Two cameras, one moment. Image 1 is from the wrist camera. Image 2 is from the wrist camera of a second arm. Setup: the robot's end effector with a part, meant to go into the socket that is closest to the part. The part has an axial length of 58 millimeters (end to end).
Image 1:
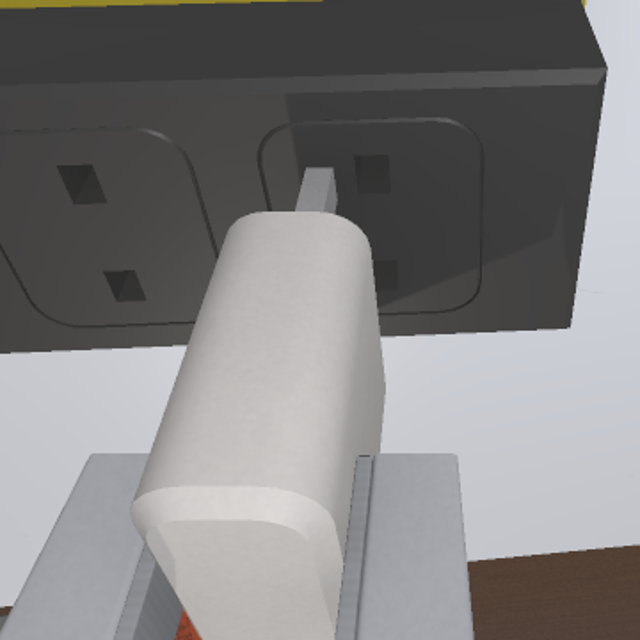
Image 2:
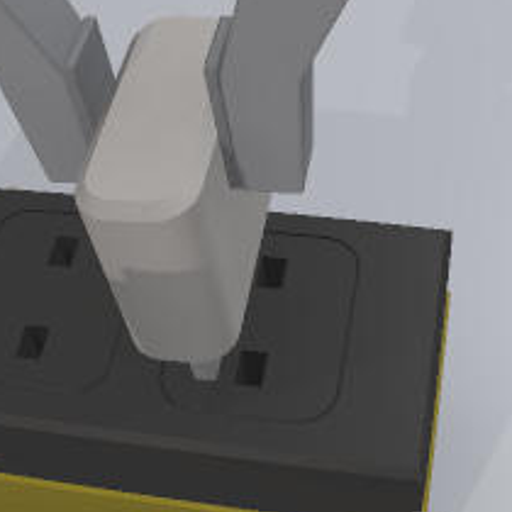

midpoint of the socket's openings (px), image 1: [378, 228]
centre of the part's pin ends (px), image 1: [330, 235]
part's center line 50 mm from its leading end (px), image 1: [271, 536]
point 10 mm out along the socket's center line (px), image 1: [376, 272]
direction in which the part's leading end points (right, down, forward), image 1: [0.00, -0.65, 0.76]
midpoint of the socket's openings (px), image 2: [261, 319]
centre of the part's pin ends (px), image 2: [221, 317]
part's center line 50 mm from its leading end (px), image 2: [170, 137]
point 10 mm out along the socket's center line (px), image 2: [257, 289]
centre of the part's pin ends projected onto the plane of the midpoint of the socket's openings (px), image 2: [221, 318]
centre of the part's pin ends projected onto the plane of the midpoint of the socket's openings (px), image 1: [330, 234]
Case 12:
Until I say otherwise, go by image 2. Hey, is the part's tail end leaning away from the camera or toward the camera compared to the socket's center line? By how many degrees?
away, 1 degree
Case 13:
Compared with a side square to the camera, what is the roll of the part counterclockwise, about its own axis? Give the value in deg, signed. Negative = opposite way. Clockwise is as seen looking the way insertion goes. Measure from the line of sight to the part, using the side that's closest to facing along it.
-25
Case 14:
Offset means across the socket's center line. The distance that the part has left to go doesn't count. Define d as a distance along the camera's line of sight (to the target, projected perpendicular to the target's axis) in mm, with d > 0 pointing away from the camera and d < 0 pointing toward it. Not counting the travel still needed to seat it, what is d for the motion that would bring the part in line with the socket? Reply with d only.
-2
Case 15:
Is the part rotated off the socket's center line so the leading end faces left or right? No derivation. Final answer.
right
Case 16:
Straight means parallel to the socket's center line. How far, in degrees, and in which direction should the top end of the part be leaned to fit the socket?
3° to the right
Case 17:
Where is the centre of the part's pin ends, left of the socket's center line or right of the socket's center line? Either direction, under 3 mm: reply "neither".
left
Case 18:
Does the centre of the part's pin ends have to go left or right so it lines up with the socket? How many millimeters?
right, 8 mm
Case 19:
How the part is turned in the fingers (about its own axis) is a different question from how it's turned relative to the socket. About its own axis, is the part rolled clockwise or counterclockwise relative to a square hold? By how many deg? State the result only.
0 degrees
